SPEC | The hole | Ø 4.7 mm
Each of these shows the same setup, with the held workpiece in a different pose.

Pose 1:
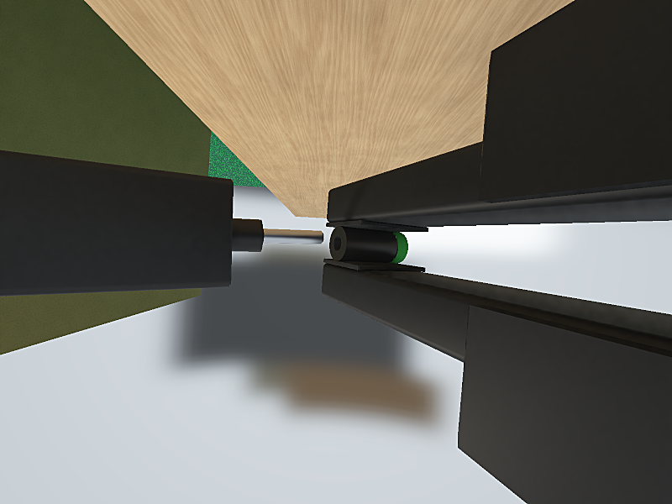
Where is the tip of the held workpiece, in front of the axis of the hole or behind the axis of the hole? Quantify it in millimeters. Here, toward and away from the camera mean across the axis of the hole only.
0 mm
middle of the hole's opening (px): (337, 243)
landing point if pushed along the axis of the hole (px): (337, 238)
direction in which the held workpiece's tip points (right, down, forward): [0.92, 0.01, 0.39]

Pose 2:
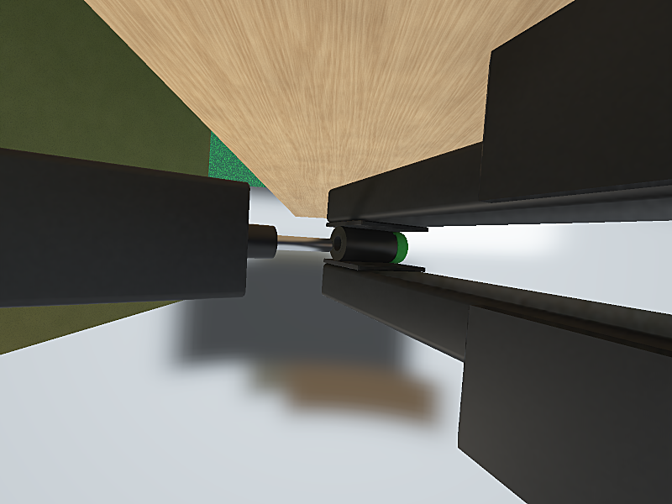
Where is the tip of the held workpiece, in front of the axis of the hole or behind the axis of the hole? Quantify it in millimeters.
1 mm in front
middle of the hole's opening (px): (337, 243)
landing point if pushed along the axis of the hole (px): (339, 246)
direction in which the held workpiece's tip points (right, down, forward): [0.86, 0.03, 0.51]

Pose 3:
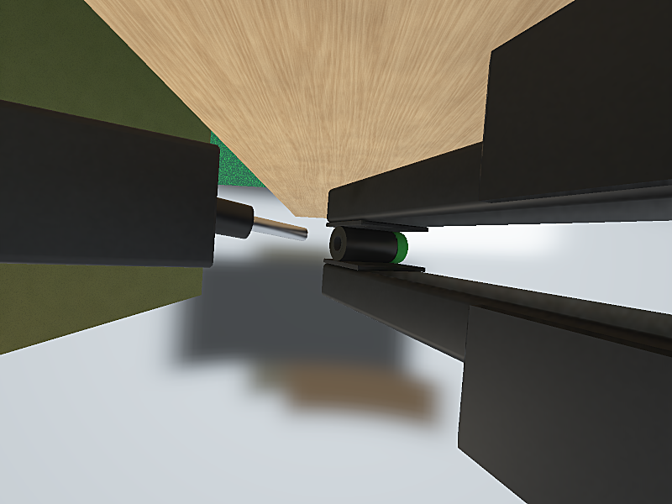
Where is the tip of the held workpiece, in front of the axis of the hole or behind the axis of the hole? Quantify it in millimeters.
3 mm behind
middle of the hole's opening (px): (337, 243)
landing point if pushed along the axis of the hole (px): (333, 237)
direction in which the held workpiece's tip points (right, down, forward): [0.78, 0.15, 0.60]

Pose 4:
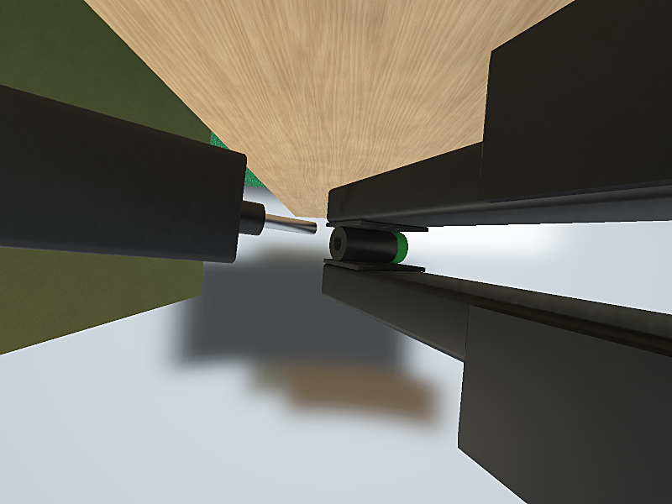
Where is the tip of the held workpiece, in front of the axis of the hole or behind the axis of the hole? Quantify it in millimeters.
5 mm behind
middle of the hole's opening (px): (337, 243)
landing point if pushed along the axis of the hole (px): (331, 230)
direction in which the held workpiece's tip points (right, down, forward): [0.81, 0.09, 0.57]
